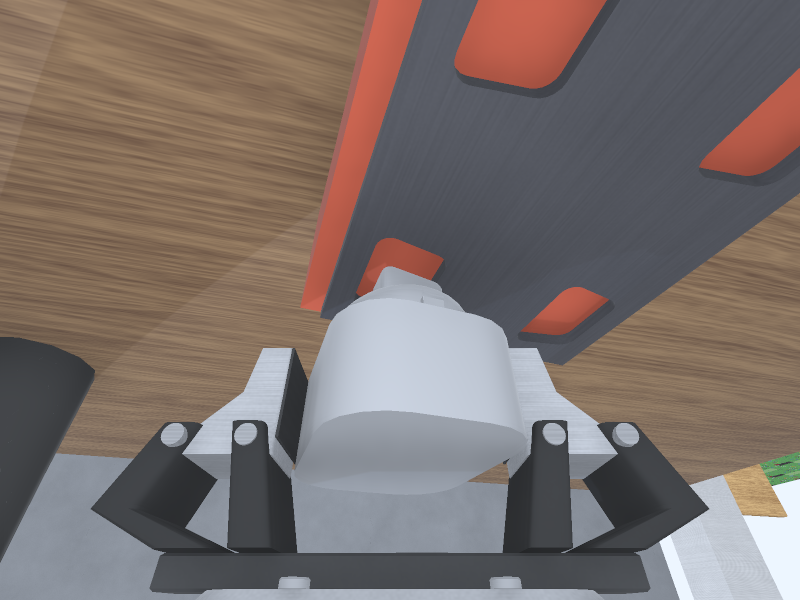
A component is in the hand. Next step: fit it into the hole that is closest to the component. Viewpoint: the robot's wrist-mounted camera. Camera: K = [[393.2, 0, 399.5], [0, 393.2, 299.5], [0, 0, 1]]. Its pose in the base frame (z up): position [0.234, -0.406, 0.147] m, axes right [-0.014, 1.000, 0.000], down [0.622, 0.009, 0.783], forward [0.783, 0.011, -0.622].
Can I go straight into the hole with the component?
Yes. It's lined up and straight, so guide it straight in.

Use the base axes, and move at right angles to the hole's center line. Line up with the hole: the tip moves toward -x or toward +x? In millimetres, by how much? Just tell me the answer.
0.0 mm

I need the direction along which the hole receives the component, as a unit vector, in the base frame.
[0.00, 0.00, -1.00]

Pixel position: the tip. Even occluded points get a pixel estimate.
(399, 302)

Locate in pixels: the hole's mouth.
(399, 281)

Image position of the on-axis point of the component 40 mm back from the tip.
(399, 431)

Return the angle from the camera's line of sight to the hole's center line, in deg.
49°

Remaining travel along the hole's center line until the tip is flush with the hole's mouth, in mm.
8.4 mm

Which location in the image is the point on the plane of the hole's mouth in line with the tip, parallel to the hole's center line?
(399, 281)

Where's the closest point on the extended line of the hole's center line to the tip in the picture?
(399, 302)
